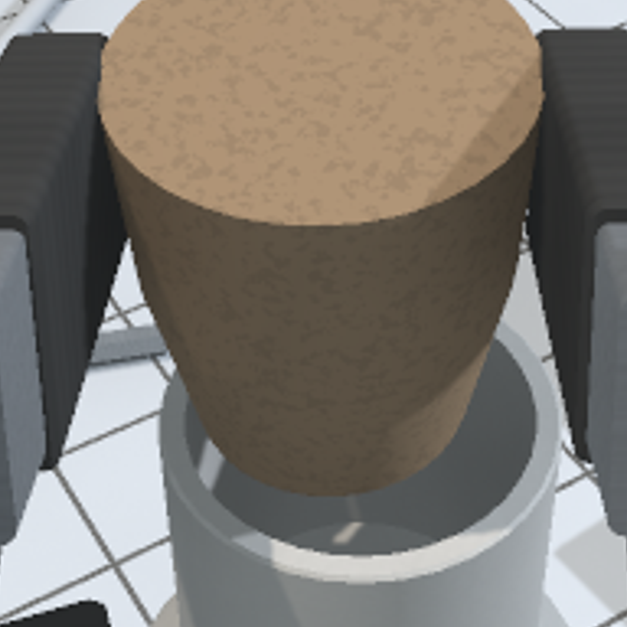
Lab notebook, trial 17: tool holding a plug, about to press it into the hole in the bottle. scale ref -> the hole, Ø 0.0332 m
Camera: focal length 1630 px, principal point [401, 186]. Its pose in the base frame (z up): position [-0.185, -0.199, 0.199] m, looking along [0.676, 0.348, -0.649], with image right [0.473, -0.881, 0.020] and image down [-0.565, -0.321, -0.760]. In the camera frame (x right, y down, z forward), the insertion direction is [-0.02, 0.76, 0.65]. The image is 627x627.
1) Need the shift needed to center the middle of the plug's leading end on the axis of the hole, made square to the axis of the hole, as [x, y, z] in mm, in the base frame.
[0.6, -2.7, 0.0]
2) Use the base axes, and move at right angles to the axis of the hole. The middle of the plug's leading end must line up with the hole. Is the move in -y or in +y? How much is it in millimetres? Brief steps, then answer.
Move right ≈ 2.7 mm, along [0.50, -0.87, 0.00]
Move away from the camera ≈ -0.8 mm, along [0.87, 0.50, 0.00]
y: 2.7 × -0.87 + -0.8 × 0.5 = -2.7 mm
=> 2.7 mm -y
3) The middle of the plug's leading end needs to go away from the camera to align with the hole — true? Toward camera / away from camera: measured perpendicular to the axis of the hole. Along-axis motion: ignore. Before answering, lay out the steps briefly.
Lower end at [332, 385], hole at [361, 412]
Gap along the axis ≈ 2.8 mm
Pushed straight in, it lands at [333, 405]
Its miss has a component of 6.3 px away from the camera
Scale that way ≈ 7.98 px/mm
Offset = 6.3 / 7.98 = 0.8 mm
=> no
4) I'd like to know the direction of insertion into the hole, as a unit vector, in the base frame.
[0.00, 0.00, -1.00]
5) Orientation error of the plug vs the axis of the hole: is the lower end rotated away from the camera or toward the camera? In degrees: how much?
3° away
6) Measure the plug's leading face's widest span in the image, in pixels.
270
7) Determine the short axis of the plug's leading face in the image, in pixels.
208
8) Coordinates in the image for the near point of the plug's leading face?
[332, 496]
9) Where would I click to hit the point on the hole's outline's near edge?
[362, 556]
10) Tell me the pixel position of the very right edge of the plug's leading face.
[467, 383]
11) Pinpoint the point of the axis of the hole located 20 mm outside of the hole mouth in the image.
[362, 256]
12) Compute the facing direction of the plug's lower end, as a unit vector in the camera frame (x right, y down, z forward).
[-0.01, 0.73, 0.68]
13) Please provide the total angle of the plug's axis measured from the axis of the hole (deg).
3
